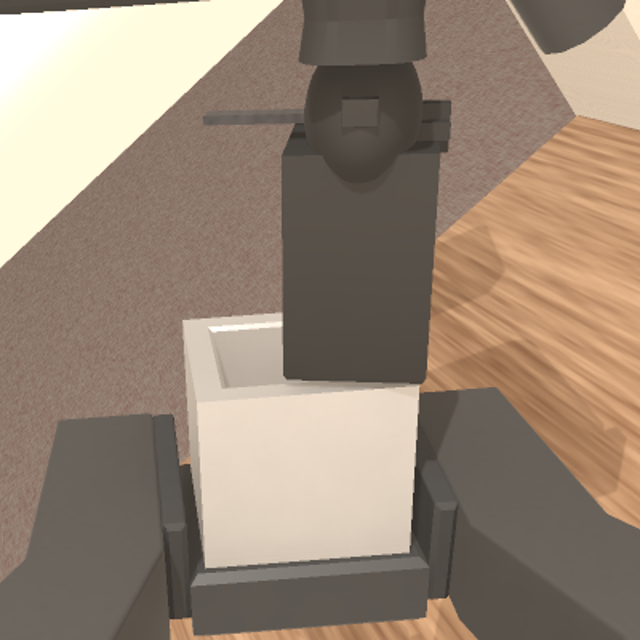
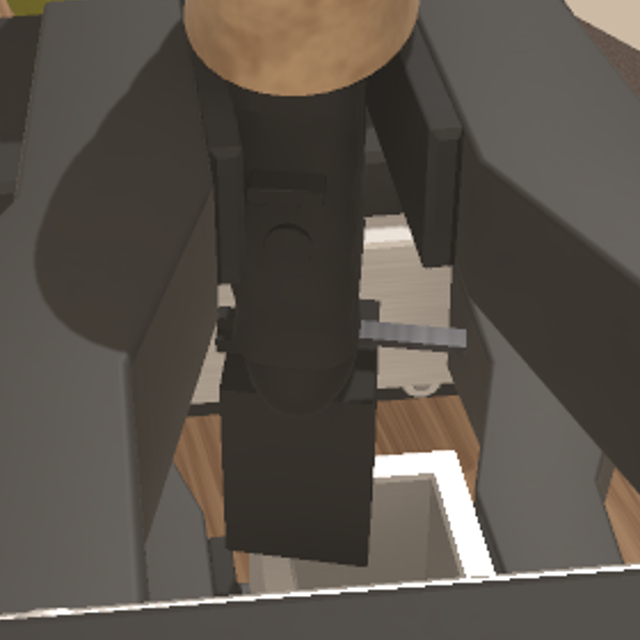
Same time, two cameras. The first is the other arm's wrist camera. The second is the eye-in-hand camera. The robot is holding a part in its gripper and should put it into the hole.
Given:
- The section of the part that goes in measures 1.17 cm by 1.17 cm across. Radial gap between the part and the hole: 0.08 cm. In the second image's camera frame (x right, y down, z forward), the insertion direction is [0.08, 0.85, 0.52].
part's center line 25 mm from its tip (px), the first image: [364, 55]
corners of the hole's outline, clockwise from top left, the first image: [211, 328], [348, 318], [380, 374], [225, 386]
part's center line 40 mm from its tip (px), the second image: [301, 126]
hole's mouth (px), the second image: [371, 544]
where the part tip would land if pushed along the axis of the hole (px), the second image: [302, 512]
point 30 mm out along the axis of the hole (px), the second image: [380, 270]
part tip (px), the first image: [356, 355]
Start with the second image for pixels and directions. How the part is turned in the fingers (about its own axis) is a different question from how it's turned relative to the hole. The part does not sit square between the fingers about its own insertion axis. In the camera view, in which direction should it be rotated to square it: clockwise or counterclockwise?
Counterclockwise
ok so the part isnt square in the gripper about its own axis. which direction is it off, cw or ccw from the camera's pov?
cw
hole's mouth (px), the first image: [290, 350]
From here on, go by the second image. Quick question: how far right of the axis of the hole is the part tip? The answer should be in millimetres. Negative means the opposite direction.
-5.8
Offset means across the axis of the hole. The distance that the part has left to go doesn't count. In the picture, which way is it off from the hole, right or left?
left
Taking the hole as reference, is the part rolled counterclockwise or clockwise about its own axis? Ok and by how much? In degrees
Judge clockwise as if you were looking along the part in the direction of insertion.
clockwise, 14°
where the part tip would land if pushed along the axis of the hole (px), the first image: [355, 363]
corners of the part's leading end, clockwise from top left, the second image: [246, 450], [371, 463], [364, 567], [229, 550]
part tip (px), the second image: [302, 506]
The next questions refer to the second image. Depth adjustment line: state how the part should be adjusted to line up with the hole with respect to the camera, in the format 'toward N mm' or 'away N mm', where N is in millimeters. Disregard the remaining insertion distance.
toward 2.8 mm
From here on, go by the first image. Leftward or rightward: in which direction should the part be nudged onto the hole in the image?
Leftward
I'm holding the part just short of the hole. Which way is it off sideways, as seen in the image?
Right.
